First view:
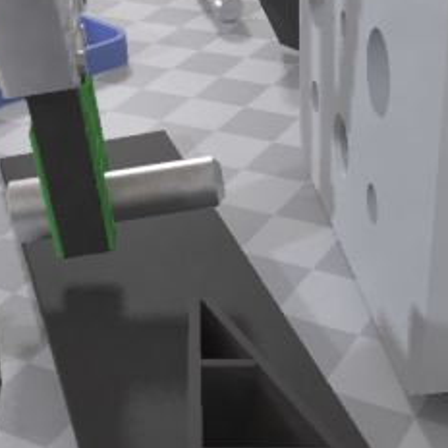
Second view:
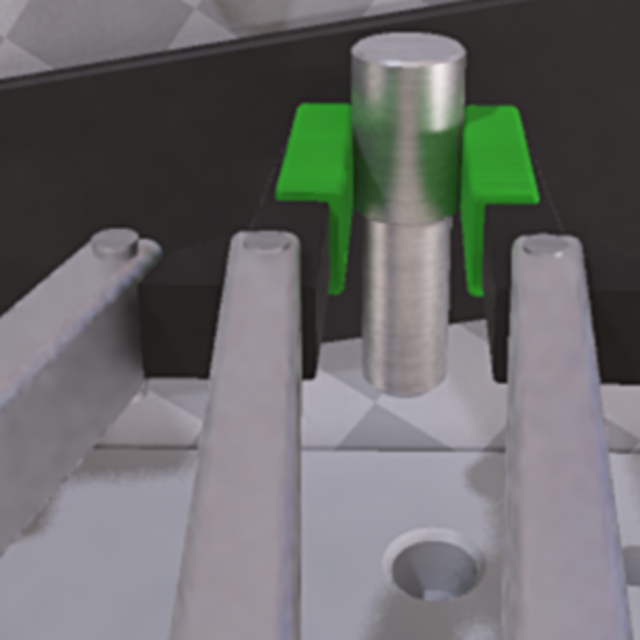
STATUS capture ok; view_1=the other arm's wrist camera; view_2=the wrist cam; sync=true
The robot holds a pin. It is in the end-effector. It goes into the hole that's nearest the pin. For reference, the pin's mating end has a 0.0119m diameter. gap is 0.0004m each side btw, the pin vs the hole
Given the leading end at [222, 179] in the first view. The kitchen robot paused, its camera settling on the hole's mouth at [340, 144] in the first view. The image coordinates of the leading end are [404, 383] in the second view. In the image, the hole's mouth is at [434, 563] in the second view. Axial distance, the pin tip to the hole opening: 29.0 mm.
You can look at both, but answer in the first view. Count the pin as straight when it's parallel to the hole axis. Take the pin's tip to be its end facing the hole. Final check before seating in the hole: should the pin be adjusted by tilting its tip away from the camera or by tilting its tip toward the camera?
It should be adjusted by tilting its tip 2° away from the camera.
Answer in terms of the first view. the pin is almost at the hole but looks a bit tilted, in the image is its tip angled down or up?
its tip is angled up.
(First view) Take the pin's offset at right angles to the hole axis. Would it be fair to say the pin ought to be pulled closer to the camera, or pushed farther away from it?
pushed
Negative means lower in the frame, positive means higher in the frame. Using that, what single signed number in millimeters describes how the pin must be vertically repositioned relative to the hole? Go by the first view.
+5.4 mm
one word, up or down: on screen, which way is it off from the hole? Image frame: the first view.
down
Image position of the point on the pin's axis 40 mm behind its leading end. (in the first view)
[52, 206]
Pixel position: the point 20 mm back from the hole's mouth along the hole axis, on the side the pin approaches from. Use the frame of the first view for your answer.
[257, 152]
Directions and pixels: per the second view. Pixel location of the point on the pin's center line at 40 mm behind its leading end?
[407, 114]
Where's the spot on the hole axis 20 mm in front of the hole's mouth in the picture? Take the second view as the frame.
[436, 452]
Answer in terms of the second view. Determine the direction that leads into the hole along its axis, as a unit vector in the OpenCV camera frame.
[0.00, 0.91, 0.41]
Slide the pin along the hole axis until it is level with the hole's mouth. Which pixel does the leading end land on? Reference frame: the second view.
[403, 545]
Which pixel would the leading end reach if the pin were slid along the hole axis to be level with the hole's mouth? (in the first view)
[344, 167]
